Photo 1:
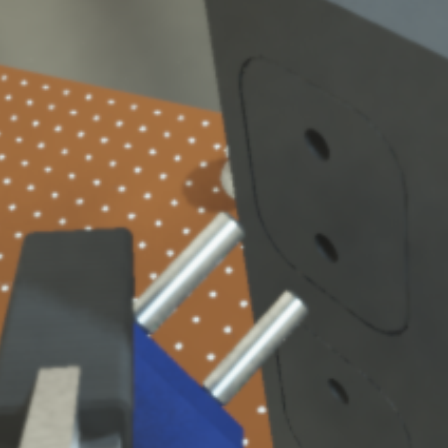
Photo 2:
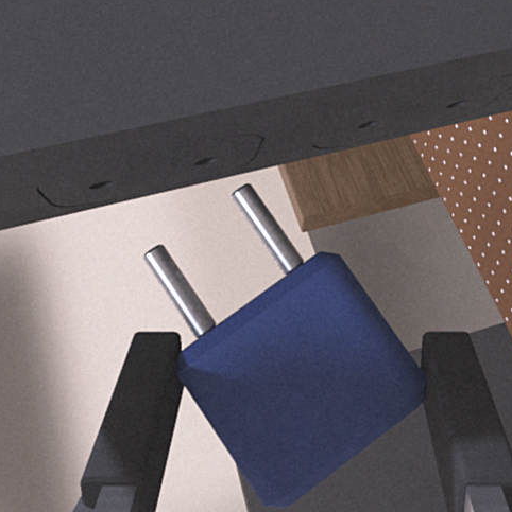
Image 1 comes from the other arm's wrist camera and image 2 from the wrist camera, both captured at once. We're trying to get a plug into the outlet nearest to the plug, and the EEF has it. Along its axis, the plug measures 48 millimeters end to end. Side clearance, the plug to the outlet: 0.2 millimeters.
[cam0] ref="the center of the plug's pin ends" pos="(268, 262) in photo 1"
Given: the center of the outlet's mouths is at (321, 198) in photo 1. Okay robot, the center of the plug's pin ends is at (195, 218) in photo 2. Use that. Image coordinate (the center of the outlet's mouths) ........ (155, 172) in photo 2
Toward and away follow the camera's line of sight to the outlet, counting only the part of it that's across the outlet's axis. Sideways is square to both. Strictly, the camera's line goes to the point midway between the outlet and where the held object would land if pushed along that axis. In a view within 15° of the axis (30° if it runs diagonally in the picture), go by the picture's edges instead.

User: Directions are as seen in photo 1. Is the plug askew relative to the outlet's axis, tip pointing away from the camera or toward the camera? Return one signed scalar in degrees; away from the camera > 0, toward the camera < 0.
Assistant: -17

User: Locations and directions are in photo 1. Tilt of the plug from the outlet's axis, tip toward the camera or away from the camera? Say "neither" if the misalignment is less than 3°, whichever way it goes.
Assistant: toward

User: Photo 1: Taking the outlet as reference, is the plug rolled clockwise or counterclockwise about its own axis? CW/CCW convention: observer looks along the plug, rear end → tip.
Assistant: counterclockwise

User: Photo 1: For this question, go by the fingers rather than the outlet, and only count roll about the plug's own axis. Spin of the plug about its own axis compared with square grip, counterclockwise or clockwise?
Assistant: clockwise

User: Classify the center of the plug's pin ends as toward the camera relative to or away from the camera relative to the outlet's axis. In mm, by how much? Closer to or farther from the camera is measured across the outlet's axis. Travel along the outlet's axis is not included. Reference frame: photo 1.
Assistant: 4 mm away

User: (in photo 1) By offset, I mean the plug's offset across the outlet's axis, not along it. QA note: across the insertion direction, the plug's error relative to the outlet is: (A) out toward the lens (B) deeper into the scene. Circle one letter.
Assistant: B

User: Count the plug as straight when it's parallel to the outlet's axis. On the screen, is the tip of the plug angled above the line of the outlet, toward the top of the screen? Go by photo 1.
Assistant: Yes
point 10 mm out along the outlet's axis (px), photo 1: (266, 236)
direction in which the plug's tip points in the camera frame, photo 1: [0.68, -0.69, 0.25]
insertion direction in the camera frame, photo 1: [0.76, -0.43, 0.49]
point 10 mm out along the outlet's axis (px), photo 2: (167, 226)
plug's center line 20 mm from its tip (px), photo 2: (259, 311)
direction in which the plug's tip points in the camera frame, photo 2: [-0.58, -0.81, 0.11]
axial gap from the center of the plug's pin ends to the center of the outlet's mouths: 10 mm
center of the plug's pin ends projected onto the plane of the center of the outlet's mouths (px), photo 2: (183, 167)
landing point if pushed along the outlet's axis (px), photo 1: (322, 224)

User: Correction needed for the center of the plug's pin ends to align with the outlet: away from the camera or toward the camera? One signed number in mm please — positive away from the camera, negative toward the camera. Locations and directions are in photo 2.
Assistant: -1
